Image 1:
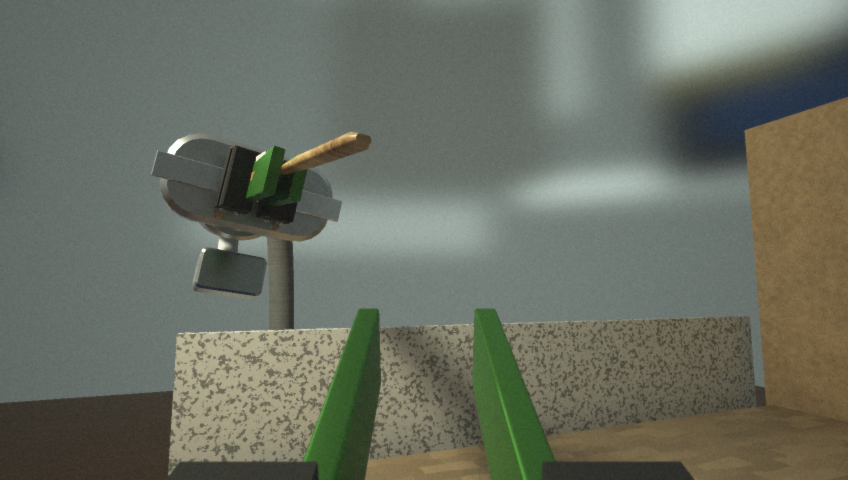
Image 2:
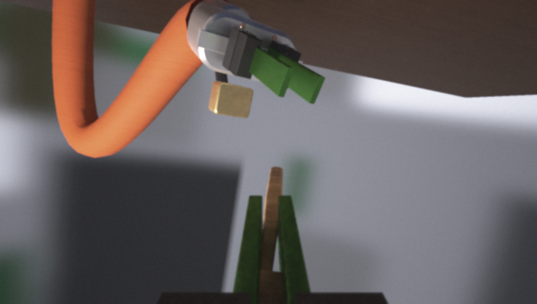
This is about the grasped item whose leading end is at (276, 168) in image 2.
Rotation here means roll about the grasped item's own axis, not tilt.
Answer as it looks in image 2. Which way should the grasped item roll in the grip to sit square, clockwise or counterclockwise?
counterclockwise
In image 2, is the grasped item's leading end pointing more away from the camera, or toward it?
away
